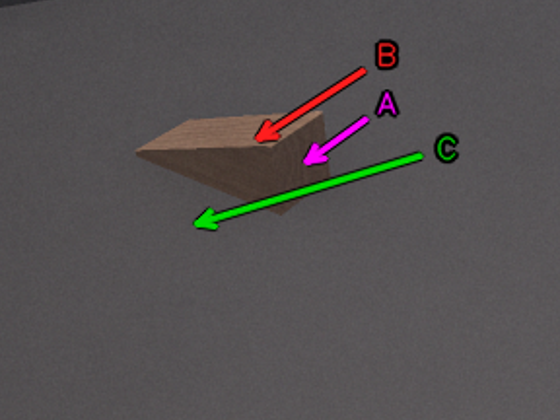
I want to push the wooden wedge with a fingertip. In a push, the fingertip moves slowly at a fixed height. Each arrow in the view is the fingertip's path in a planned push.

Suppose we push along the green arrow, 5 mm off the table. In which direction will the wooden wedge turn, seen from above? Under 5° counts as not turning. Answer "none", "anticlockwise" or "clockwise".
clockwise
